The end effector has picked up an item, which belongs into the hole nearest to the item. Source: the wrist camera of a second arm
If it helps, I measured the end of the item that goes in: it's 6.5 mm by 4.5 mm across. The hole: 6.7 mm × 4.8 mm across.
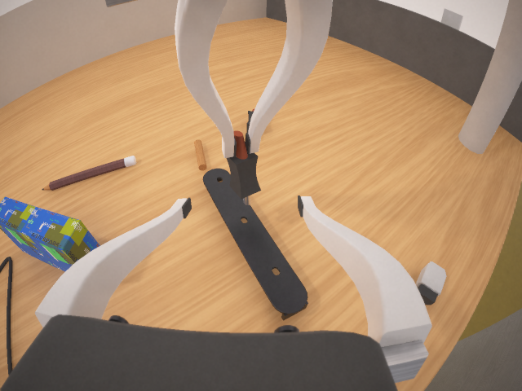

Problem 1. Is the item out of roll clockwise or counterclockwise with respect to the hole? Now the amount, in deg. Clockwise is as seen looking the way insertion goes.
Unclear from this view: somewhere between 23.0° clockwise and 14.0° counterclockwise. A closer look or another angle would help.
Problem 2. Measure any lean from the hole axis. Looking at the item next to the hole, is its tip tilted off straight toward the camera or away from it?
Its tip is tilted off toward the camera.
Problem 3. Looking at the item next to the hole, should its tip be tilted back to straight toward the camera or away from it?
Its tip should be tilted back away from the camera.
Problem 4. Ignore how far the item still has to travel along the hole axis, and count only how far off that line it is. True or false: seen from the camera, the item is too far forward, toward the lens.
False
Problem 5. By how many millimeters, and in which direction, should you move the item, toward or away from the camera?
2.8 mm toward the camera
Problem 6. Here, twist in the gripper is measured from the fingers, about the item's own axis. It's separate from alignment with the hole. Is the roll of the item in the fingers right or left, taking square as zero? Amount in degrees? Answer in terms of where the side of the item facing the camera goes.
Unclear from this view: somewhere between 3.0° left and 34.0° right. I'd look again from closer, or from another side.
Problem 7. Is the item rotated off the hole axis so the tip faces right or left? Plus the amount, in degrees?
Right, 4.3°
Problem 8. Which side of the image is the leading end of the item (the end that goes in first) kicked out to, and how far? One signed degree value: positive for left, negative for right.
-4.3°
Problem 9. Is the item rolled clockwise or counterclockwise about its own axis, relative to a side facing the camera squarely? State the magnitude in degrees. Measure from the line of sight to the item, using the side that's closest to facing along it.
Can't tell exactly from this view: somewhere between 6.0° clockwise and 31.0° counterclockwise. I'd look again from closer, or from another side.
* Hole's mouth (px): (244, 219)
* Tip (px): (247, 202)
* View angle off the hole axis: 36.5°
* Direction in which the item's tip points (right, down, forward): [0.07, 0.75, 0.66]
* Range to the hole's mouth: 22.0 cm
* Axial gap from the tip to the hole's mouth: 17.7 mm
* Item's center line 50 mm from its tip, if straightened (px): (245, 152)
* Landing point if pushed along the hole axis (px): (247, 216)
